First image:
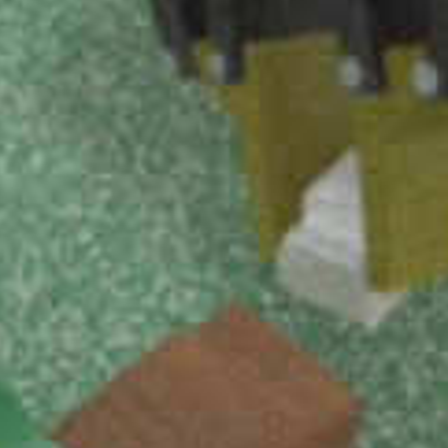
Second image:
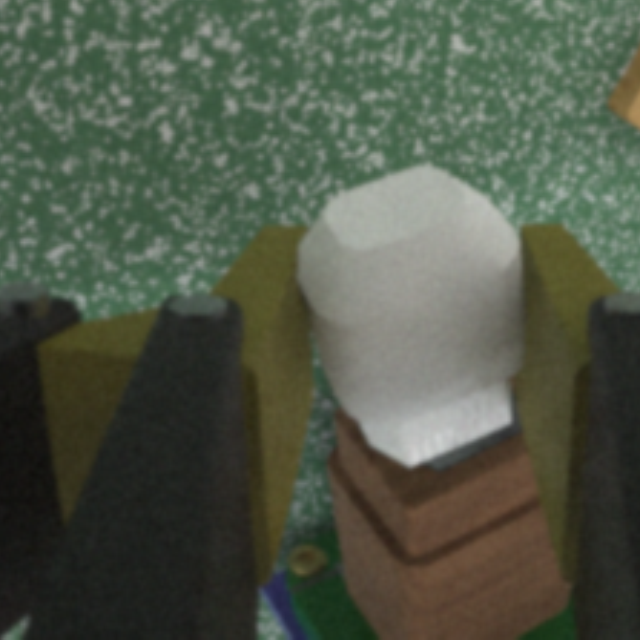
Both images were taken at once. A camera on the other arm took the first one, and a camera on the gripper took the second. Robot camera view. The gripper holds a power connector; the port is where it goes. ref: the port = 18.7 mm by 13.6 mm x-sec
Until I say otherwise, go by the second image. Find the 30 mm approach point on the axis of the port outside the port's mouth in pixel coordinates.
(449, 250)
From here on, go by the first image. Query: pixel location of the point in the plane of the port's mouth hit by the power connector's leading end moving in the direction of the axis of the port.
(263, 328)
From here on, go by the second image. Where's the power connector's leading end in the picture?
(437, 409)
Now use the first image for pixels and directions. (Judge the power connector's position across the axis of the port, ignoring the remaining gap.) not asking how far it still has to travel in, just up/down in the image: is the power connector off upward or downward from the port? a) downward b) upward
b
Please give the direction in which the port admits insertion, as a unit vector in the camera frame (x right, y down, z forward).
[-0.70, 0.61, -0.36]
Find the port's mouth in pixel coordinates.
(295, 383)
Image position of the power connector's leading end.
(322, 281)
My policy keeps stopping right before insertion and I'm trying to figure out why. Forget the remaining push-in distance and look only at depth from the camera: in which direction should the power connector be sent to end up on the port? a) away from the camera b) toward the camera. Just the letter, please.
a
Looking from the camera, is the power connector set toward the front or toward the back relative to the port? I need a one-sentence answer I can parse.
It is set toward the front.
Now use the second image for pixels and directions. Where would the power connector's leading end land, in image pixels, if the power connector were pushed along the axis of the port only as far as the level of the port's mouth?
(440, 476)
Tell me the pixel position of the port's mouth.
(453, 419)
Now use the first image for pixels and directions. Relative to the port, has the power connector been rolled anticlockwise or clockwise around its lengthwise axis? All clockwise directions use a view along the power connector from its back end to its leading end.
clockwise
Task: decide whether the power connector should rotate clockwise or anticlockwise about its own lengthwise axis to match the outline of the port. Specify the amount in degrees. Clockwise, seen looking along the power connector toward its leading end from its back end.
8 degrees anticlockwise
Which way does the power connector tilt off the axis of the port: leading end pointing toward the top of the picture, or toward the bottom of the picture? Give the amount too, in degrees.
6 degrees down
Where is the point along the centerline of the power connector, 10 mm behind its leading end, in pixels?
(357, 243)
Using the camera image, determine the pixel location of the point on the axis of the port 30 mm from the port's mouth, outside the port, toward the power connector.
(417, 278)
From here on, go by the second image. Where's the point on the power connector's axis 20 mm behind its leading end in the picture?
(412, 293)
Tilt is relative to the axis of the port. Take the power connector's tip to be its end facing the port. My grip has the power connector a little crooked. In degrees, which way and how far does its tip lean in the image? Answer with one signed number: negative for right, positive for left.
-6°
